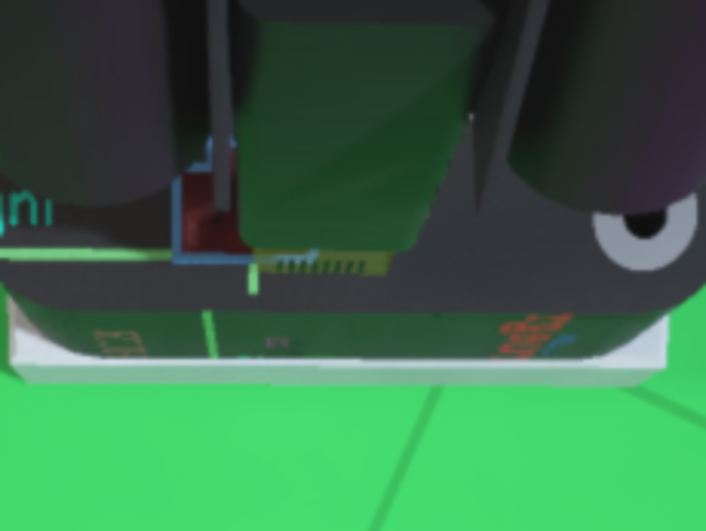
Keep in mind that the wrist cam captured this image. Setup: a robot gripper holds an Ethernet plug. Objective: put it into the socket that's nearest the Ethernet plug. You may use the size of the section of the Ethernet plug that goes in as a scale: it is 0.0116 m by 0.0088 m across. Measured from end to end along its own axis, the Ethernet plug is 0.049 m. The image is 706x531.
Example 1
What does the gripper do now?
Move the Ethernet plug 6.9 mm left and 4.9 mm farther from the camera. Then guide it straight in.
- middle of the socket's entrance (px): (245, 213)
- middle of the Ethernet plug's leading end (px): (320, 233)
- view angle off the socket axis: 17.4 degrees
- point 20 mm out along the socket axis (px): (243, 129)
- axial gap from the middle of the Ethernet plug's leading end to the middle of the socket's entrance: 11.6 mm
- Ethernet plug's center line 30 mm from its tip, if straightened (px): (345, 80)
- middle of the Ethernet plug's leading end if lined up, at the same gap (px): (244, 168)
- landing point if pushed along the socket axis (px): (313, 272)
